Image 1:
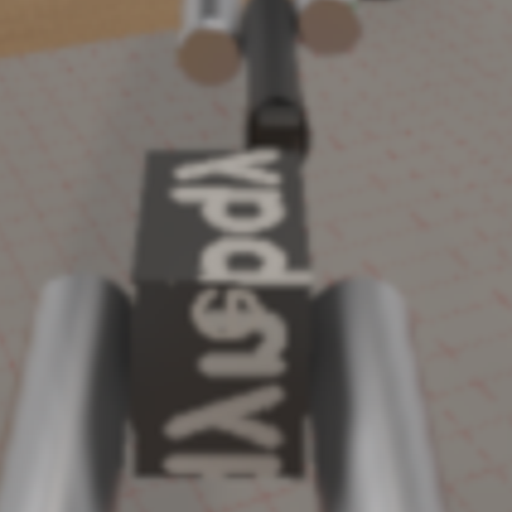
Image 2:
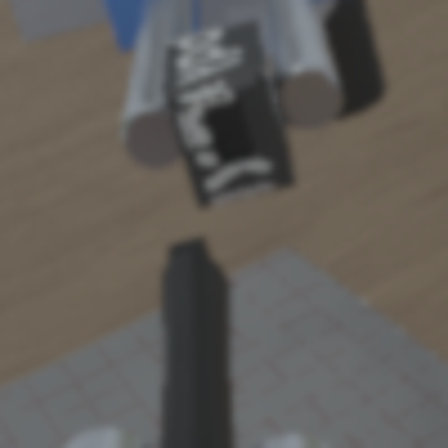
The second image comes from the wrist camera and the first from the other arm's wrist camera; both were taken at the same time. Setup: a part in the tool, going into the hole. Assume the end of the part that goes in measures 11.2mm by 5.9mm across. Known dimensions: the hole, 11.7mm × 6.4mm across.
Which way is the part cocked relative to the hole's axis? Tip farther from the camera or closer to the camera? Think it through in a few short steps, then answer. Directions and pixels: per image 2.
If it were straight, the part would be seen about 29° from end-on
It's seen about 33° from end-on
Its tail end leans 33 - 29 = 4° farther from the camera, so its tip points closer to the camera
Final answer: closer
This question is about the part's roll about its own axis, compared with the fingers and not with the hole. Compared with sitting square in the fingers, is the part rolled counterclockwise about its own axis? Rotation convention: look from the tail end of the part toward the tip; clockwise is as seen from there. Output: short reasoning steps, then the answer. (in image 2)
Across its tip, its midline runs from (178, 272) to (213, 263)
Square in the fingers, that would run from (177, 268) to (213, 268)
So it's rolled about 18° counterclockwise
Final answer: yes
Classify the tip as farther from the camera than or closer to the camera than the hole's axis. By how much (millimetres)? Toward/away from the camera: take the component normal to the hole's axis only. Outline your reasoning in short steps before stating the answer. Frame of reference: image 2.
Image 2: tip at (195, 268), hole at (229, 133)
Image 1: tip at (278, 157), hole at (220, 214)
Let g be the gap along the axis, d the offset away from image 2's camera, and s the offset to the right in image 2
s ≈ -5.7 mm
In image 2 it looks 20.6 mm out along the axis: 0.38 g + 0.92 d + 0.03 s = 20.6
In image 1 it looks 8.3 mm out along the axis: 0.54 g - 0.81 d - 0.22 s = 8.3
Solving: g = 29.0 mm, d = 10.6 mm
Final answer: farther, 10.6 mm
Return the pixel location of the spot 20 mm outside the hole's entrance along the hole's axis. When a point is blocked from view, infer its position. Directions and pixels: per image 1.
(222, 133)
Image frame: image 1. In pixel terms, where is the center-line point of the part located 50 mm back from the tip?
(269, 32)
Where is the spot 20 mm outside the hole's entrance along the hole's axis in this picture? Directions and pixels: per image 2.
(231, 182)
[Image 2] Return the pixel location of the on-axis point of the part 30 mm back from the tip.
(197, 392)
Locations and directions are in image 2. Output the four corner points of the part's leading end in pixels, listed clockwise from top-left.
(168, 244), (203, 235), (222, 291), (188, 300)
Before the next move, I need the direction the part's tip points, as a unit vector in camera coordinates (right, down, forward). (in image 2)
[-0.03, -0.36, 0.93]
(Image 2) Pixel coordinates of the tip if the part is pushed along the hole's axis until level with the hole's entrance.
(197, 188)
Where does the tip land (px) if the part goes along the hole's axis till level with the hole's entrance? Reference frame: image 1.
(285, 276)
